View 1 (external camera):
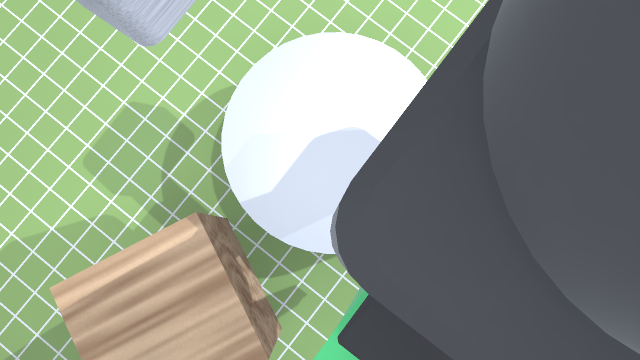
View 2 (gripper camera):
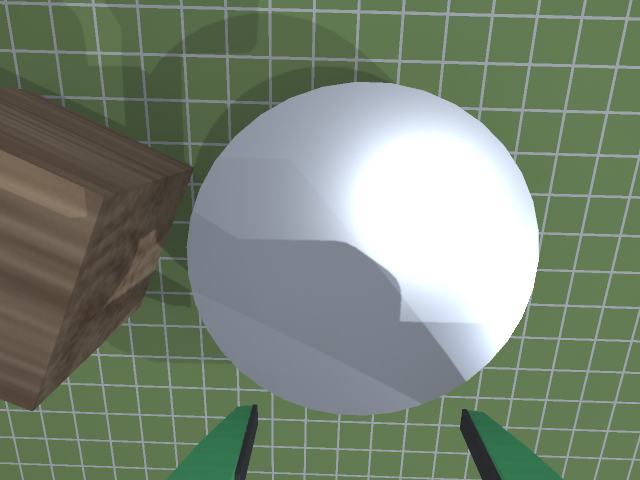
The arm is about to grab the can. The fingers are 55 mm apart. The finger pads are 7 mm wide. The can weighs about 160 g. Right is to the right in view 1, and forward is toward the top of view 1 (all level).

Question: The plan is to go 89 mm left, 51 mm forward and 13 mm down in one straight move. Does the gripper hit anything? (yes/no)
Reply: yes
